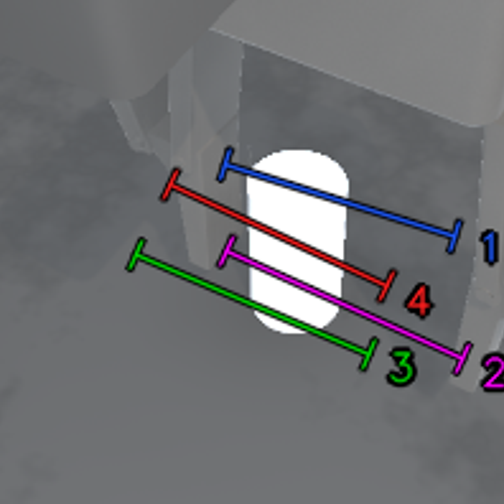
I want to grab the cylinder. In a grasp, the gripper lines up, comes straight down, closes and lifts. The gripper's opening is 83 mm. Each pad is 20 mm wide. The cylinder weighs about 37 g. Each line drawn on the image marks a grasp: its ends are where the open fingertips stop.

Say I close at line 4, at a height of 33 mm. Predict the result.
It's held firmly, and lifts cleanly.
